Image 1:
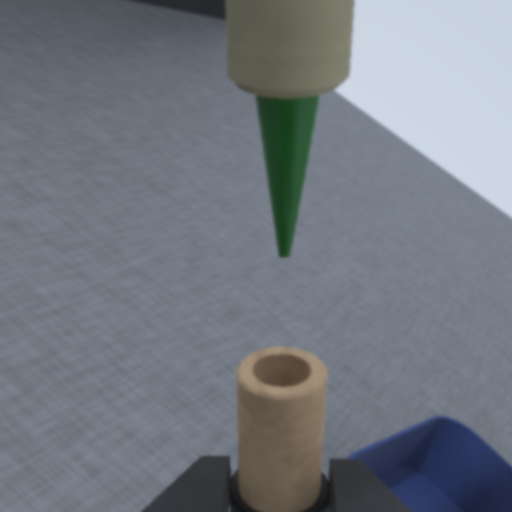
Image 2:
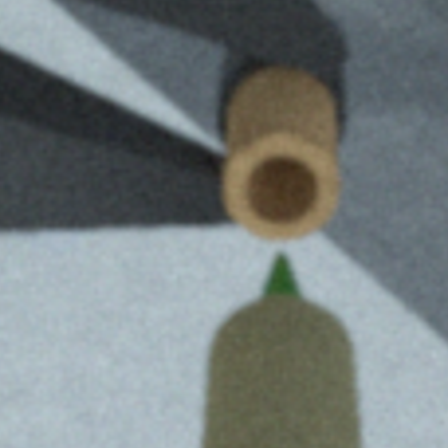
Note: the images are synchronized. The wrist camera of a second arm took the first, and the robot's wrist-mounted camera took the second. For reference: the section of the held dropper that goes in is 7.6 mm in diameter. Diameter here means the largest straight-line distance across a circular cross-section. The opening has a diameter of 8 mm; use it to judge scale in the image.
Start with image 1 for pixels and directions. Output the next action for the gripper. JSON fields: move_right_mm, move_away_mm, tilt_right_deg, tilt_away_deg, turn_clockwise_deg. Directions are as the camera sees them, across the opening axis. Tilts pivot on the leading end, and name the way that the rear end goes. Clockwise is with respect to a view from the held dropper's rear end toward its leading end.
{"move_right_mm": 0.0, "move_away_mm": 0.0, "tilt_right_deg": 0, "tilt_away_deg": 0, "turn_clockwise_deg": 0}
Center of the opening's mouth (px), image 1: x=281, y=369
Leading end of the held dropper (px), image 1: x=284, y=255
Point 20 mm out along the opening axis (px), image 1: x=284, y=234
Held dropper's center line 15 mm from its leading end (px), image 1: x=287, y=134
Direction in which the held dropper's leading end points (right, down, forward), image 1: [0.02, 0.81, 0.58]
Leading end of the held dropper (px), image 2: x=281, y=258
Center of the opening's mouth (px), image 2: x=281, y=190
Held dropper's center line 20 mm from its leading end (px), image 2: x=281, y=353
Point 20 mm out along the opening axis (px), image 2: x=281, y=270
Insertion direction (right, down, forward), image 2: [0.05, -0.51, 0.86]
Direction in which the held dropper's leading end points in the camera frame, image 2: [0.05, -0.51, 0.86]
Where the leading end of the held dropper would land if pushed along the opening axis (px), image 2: x=281, y=190
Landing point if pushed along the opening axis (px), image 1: x=281, y=369
